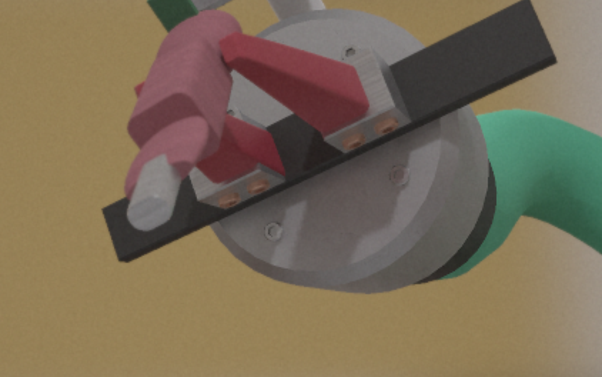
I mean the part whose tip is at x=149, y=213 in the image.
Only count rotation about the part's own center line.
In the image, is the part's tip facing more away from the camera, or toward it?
Toward
